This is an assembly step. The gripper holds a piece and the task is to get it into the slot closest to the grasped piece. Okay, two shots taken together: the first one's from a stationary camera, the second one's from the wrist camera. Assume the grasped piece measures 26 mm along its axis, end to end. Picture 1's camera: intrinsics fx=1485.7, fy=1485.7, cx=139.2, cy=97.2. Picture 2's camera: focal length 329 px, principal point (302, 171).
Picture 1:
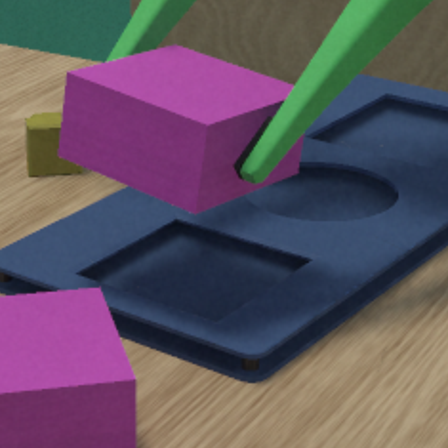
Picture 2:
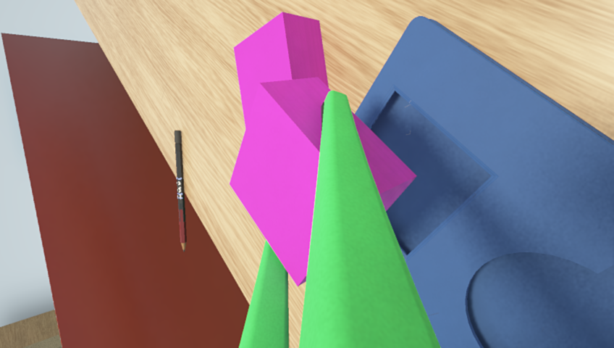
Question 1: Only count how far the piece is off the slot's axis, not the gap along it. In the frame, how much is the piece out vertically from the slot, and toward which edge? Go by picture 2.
7 mm, toward the top edge

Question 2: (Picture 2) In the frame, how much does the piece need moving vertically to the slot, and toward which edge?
7 mm, toward the bottom edge

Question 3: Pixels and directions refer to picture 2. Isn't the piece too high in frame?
Yes

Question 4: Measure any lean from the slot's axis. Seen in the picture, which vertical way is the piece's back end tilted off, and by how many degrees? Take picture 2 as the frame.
Down, 7°

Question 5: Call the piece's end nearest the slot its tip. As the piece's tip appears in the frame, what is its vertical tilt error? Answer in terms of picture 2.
Tip tilted up

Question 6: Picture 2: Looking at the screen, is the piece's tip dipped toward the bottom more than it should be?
No

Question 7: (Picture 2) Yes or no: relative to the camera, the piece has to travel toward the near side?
Yes

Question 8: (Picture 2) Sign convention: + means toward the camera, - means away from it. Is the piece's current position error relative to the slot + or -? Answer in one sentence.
The error is -.

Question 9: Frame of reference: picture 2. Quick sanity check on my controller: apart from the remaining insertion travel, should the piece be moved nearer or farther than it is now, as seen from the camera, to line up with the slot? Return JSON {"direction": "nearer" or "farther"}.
{"direction": "nearer"}

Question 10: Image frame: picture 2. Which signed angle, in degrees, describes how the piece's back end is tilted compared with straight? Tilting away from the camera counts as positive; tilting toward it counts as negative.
+2°

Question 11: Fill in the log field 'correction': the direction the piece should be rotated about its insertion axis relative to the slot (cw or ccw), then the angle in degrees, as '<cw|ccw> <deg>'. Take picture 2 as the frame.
ccw 2
